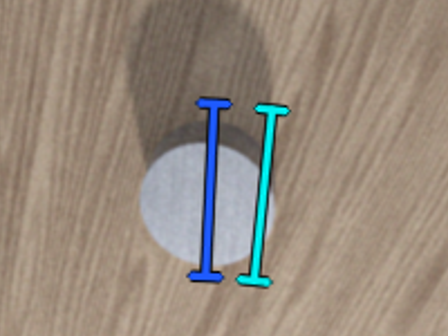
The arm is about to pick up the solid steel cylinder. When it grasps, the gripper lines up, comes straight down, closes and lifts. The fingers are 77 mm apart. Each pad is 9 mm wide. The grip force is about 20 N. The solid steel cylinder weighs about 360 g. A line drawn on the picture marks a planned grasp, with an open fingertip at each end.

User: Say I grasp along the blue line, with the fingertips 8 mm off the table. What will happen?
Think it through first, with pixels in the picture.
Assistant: Open fingertips: [205, 276] and [214, 103]
Way in: clear.
The fingers overlap it by 13 mm from their tips.
Width at the pads: 51 mm
Once gripped, the pads press on it head-on.
Weight: about 360 g
Center of mass: [209, 195], 0 mm horizontally from the middle of where it's gripped
The pads can hold that.
Answer: It's held firmly, and lifts cleanly.
